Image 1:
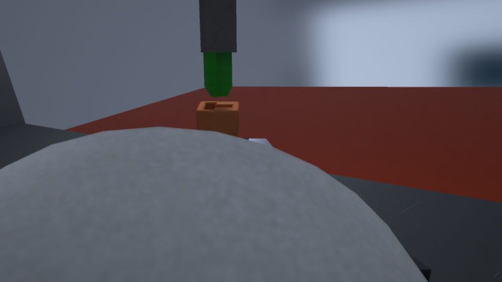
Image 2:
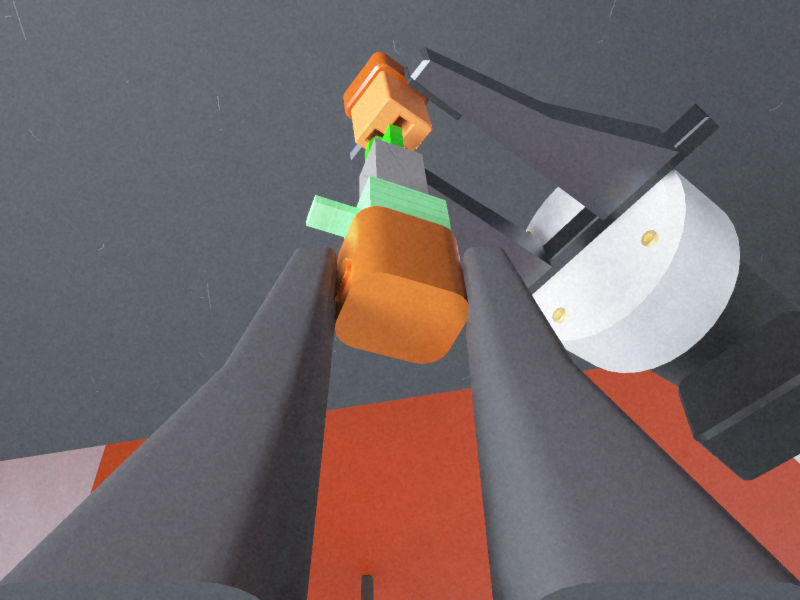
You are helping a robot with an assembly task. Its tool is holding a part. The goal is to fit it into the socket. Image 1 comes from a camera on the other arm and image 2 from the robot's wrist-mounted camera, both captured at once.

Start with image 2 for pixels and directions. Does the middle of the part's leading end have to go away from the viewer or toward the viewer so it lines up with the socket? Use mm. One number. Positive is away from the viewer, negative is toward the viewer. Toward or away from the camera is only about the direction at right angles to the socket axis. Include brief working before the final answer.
Image 2: tip at (388, 135), socket at (394, 135)
Image 1: tip at (219, 96), socket at (218, 105)
Let g be the gap along the axis, d the offset away from image 2's camera, and s the offset to the right in image 2
s ≈ -1.3 mm
In image 2 it looks -0.2 mm out along the axis: 0.48 g + 0.88 d + 0.01 s = -0.2
In image 1 it looks 3.2 mm out along the axis: 0.97 g - 0.16 d - 0.17 s = 3.2
Solving: g = 2.8 mm, d = -1.7 mm
Answer: +1.7

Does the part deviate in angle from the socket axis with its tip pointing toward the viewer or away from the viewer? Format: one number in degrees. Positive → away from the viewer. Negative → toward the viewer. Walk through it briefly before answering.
Tip at (388, 135)
50 mm back along its center line: (397, 263)
If it were straight, that would be at (418, 273)
The difference has a component of 13.3 px toward the viewer
At about 4.4 px/mm, that's 13.3 / 4.4 = 3.0 mm
Its rear end leans asin(3.0 / 50) = 3° that way, so its tip points away from the viewer
Answer: +3

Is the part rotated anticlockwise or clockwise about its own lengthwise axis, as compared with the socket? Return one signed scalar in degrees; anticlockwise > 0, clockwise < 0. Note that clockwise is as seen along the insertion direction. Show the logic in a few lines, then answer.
Across its tip, its midline runs from (377, 132) to (398, 139)
Matched to the socket, that would run from (379, 129) to (397, 142)
So it's rolled about 16° anticlockwise
Answer: +16
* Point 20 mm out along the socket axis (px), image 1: (217, 44)
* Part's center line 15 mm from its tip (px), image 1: (218, 50)
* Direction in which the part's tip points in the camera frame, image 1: [0.00, 0.97, 0.25]
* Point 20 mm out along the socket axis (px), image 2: (404, 180)
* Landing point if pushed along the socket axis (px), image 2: (387, 130)
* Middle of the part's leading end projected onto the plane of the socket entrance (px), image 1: (219, 104)
